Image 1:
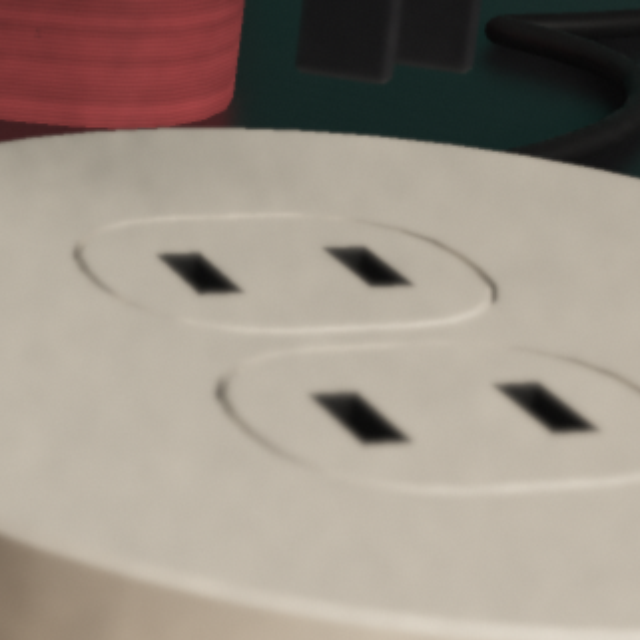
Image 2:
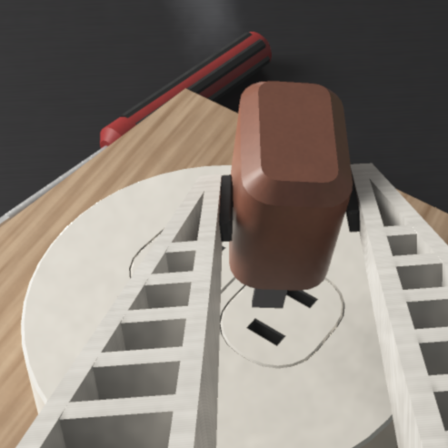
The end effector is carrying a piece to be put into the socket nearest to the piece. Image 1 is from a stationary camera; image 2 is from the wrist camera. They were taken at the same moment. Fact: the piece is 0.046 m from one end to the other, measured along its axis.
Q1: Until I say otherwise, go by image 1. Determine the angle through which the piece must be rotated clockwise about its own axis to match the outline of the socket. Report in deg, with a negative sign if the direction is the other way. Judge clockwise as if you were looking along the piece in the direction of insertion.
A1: 38
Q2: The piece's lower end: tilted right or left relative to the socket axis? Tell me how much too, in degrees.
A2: Right, 1°
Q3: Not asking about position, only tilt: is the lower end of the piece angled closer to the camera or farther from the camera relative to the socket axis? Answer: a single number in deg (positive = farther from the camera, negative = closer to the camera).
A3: -9
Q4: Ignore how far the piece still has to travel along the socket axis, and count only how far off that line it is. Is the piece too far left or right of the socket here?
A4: right
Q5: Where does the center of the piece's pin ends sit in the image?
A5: (384, 72)
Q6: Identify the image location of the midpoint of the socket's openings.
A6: (284, 269)
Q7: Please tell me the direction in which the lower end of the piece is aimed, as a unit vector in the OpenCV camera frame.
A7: [-0.08, 0.95, 0.29]
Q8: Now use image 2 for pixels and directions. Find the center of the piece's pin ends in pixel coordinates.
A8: (266, 279)
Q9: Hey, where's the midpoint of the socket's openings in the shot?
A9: (282, 313)
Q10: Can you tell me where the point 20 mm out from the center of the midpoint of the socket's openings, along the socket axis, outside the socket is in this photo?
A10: (286, 251)
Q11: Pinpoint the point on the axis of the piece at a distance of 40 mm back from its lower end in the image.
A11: (292, 151)
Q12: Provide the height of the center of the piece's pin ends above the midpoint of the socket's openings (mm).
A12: 14.4 mm
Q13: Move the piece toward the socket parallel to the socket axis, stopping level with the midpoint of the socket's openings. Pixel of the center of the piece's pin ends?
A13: (264, 323)
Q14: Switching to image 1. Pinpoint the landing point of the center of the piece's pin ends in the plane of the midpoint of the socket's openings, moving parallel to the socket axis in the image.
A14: (355, 275)
